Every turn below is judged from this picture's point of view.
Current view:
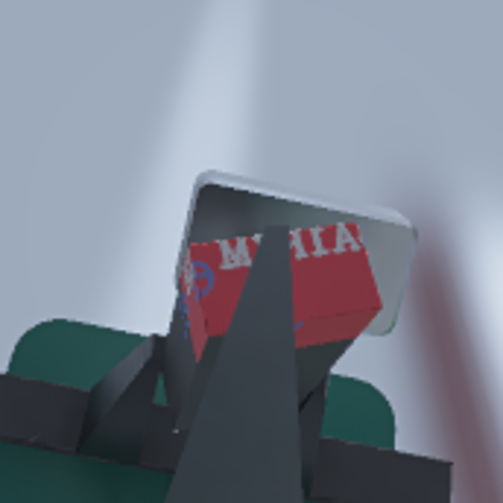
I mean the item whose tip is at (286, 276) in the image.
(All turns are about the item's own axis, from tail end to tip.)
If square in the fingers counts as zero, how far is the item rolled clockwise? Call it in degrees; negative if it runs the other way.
-22
